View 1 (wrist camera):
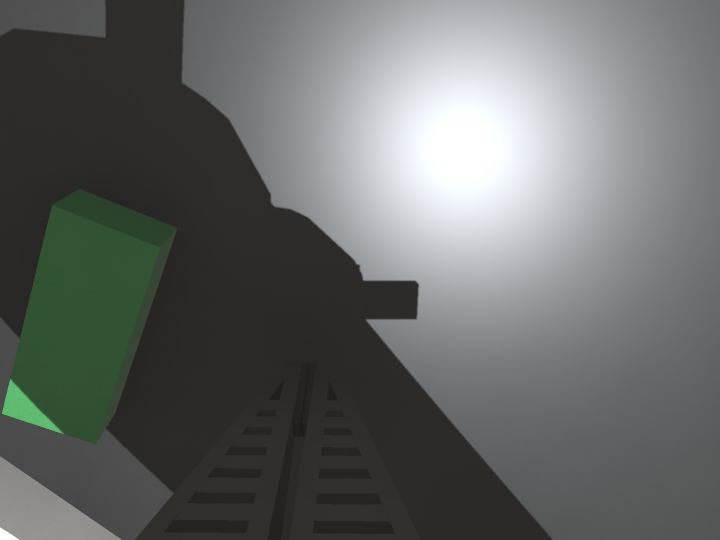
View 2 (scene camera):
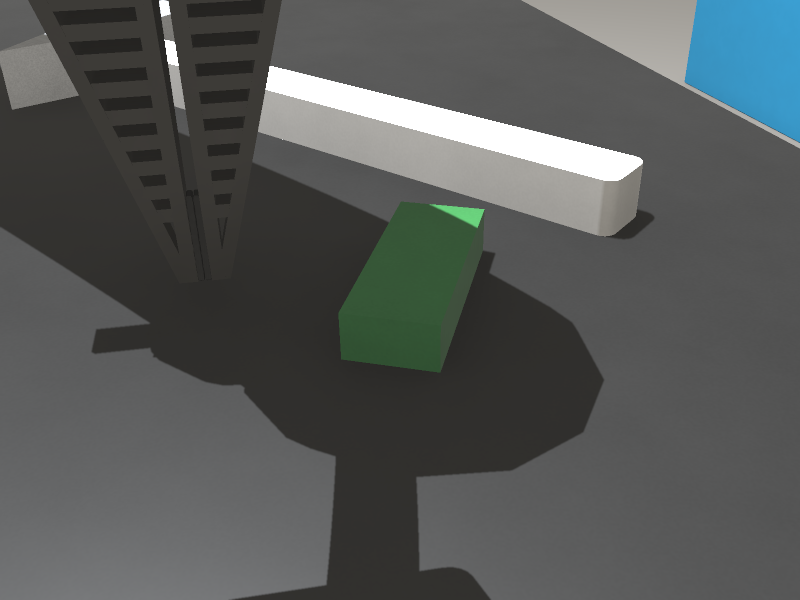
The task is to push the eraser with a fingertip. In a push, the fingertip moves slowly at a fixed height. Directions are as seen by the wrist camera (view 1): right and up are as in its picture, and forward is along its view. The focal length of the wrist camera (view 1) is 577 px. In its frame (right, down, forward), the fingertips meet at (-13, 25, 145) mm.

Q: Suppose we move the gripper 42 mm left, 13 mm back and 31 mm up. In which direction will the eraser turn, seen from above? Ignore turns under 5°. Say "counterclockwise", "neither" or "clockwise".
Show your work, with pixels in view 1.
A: The push goes from (310, 368) to (120, 242).
In view 1, it goes mostly left.
The center of mass is at (87, 322).
The push's line passes above the center of mass.
Pushing left, above the center of mass, turns it counterclockwise.
Answer: counterclockwise

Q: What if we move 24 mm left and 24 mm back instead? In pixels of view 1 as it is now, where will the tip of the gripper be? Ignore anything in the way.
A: (186, 388)

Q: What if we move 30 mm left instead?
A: (189, 368)

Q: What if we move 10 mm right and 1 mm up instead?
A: (349, 362)
